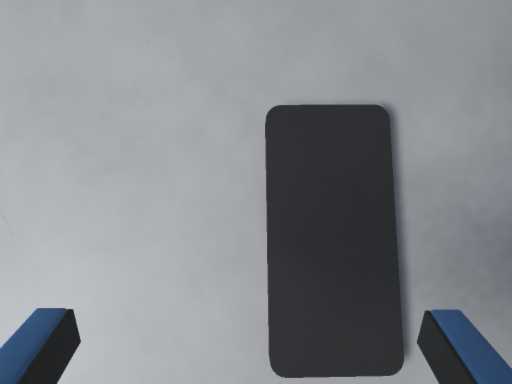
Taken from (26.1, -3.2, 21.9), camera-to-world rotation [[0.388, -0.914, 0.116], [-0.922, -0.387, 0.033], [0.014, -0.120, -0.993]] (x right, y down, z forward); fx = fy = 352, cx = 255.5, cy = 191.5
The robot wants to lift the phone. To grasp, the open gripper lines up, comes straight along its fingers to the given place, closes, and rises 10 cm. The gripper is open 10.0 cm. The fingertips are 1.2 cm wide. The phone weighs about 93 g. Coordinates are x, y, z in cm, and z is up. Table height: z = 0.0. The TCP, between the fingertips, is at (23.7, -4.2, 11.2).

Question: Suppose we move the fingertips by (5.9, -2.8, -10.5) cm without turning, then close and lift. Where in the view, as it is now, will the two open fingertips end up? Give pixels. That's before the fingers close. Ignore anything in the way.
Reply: (248, 205) and (413, 206)

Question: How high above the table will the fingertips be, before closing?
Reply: 0.7 cm

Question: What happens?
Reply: It's held firmly, and lifts cleanly.
